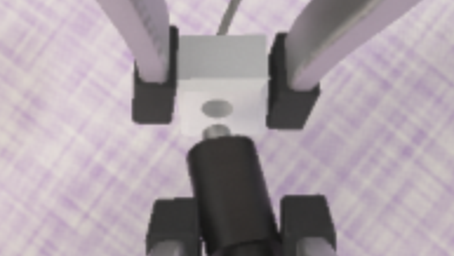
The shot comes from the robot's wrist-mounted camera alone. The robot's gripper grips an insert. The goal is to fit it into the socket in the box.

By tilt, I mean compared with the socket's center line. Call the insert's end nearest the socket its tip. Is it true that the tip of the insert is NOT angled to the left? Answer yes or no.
no
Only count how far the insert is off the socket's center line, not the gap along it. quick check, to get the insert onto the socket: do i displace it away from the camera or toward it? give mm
toward the camera, 3.5 mm
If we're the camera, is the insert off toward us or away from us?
away from us
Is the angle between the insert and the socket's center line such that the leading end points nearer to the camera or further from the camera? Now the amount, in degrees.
further, 5 degrees
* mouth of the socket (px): (217, 109)
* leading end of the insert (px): (215, 133)
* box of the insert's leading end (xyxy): [200, 123, 230, 143]
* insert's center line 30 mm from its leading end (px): (240, 236)
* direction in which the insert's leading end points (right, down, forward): [-0.20, -0.86, 0.47]
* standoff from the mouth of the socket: 4.8 mm
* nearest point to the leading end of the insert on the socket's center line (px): (217, 125)
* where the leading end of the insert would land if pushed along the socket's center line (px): (215, 117)
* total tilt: 11 degrees
